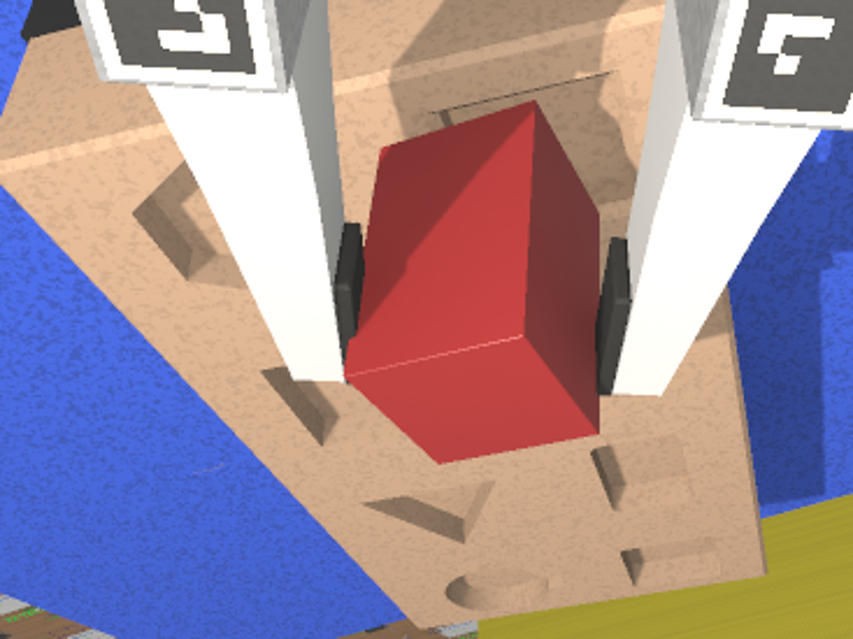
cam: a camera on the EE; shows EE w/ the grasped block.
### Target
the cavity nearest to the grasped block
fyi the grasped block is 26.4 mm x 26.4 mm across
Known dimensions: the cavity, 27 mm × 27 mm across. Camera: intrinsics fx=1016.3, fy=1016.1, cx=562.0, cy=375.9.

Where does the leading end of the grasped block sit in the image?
[493, 181]

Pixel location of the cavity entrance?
[543, 165]

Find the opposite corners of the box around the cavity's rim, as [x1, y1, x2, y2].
[438, 82, 637, 236]

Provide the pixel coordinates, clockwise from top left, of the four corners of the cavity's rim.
[438, 121], [609, 82], [637, 205], [487, 236]

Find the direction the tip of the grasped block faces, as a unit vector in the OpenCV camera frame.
[0.02, -0.84, 0.55]

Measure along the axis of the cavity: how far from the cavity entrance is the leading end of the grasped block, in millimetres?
3 mm

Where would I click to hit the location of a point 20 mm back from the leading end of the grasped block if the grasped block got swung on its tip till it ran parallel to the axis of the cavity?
[497, 274]

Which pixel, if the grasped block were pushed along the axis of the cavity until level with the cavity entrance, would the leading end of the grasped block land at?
[493, 166]

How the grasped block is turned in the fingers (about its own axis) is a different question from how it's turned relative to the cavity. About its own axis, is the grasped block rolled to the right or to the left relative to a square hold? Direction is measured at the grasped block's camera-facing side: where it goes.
Left

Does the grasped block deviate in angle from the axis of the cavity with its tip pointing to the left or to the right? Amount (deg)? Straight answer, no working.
5° right

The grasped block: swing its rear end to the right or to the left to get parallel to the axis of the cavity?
Right

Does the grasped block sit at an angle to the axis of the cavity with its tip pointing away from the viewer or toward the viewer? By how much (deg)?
2° toward

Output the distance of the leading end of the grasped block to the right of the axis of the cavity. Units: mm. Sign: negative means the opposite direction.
-8

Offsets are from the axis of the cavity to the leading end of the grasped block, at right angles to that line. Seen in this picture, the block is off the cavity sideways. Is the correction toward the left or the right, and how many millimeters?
Toward the right, 8 mm

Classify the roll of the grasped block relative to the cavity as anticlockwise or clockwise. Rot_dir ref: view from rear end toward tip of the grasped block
Anticlockwise

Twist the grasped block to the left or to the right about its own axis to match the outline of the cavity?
Right
